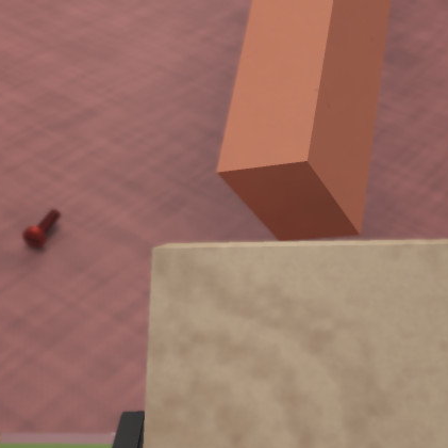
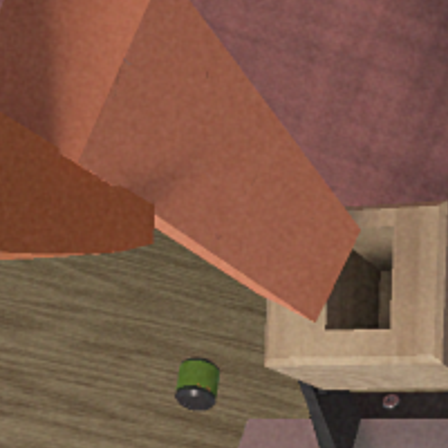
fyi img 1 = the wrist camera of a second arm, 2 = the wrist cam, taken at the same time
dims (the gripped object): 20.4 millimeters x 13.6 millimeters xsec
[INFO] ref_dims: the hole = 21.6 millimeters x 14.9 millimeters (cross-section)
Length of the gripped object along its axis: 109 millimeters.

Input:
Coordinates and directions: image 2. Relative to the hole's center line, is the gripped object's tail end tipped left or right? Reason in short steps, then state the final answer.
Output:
Leading end at (308, 261)
50 mm back along its center line: (235, 195)
If it were straight, that would be at (182, 175)
The difference has a component of 51.1 px right
At about 5.85 px/mm, that's 51.1 / 5.85 = 8.7 mm
Its tail end leans asin(8.7 / 50) = 10° that way, so its leading end points left
Answer: Right
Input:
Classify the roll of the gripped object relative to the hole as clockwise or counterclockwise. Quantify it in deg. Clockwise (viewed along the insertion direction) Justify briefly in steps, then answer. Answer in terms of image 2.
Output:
Across its leading end, its midline runs from (286, 307) to (331, 214)
Matched to the hole, that would run from (307, 313) to (309, 209)
So it's rolled about 26° clockwise
Answer: Clockwise, 26 degrees
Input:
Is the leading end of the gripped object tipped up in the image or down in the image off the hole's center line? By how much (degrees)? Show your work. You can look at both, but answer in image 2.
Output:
Leading end at (308, 261)
50 mm back along its center line: (235, 195)
If it were straight, that would be at (182, 175)
The difference has a component of 23.4 px down in the image
At about 6.5 px/mm, that's 23.4 / 6.5 = 3.6 mm
Its tail end leans asin(3.6 / 50) = 4° that way, so its leading end points up in the image
Answer: Up, 4 degrees
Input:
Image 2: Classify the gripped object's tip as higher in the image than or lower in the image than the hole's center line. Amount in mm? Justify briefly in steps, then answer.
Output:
Leading end at (308, 261), hole at (359, 278)
Gap along the axis ≈ 15.4 mm
Pushed straight in, it lands at (336, 280)
Its miss has a component of 0.1 px down in the image
Scale that way ≈ 4.69 px/mm
Offset = 0.1 / 4.69 = 0.0 mm
Answer: 0.0 mm
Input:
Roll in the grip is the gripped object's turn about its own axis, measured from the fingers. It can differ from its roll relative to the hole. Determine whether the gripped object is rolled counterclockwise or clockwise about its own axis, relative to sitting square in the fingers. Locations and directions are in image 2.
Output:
Clockwise
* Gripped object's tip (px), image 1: (291, 205)
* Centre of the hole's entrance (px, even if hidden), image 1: (333, 302)
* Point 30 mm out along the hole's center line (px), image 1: (322, 123)
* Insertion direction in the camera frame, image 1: [0.03, 0.91, -0.42]
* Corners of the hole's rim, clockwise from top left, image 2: (328, 229), (394, 226), (390, 328), (325, 330)
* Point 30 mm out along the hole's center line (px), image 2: (303, 238)
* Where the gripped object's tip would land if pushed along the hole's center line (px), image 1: (295, 302)
